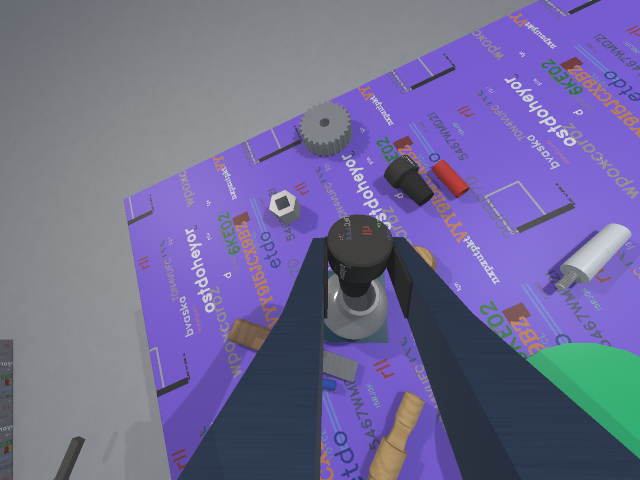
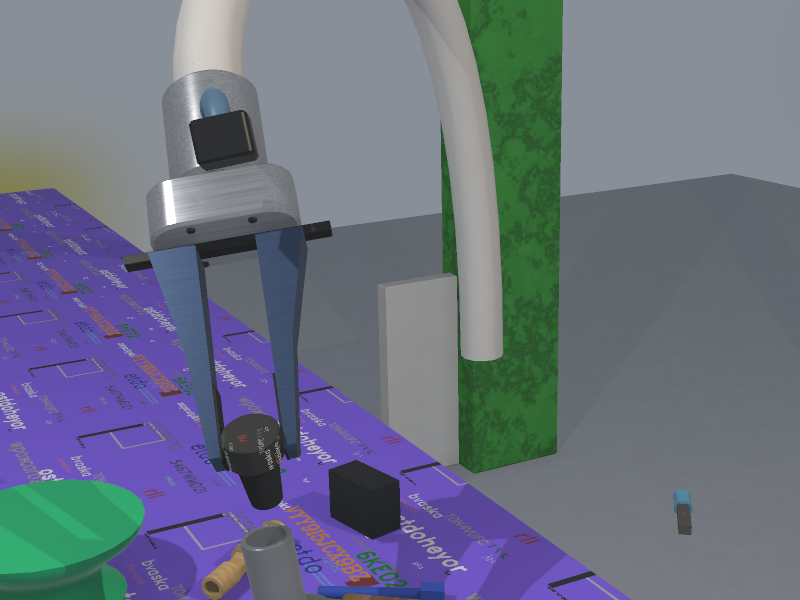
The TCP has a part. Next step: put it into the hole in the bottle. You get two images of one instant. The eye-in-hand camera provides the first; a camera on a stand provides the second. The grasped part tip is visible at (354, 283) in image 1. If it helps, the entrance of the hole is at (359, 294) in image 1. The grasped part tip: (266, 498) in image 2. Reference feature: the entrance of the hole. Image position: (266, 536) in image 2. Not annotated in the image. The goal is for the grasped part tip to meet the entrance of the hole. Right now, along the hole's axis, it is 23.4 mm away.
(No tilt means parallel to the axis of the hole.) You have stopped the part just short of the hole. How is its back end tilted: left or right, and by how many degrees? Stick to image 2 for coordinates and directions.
Left, 2°

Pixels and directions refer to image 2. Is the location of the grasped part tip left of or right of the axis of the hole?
right

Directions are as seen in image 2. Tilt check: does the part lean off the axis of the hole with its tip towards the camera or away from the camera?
away

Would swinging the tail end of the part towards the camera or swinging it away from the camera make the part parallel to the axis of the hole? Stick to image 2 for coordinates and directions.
away

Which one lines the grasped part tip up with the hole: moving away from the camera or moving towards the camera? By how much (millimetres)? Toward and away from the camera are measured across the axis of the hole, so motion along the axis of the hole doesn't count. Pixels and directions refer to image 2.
4 mm away

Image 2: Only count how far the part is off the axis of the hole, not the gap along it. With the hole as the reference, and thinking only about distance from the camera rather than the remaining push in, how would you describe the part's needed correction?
Further from the camera

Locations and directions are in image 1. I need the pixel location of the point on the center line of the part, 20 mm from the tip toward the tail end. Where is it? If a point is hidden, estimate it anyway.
(356, 266)

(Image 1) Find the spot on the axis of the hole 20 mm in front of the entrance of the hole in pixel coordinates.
(362, 290)

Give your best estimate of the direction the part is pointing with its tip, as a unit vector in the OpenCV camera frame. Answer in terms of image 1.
[0.04, 0.59, 0.81]

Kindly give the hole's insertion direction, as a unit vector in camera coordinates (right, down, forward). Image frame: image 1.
[0.03, 0.32, 0.95]

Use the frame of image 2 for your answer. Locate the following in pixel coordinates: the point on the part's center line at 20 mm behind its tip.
(259, 470)

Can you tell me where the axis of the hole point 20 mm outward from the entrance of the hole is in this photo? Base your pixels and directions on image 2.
(258, 503)

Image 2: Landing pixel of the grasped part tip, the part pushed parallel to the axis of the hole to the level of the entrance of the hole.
(275, 537)

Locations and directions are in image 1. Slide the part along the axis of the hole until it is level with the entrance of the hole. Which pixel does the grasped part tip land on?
(351, 289)
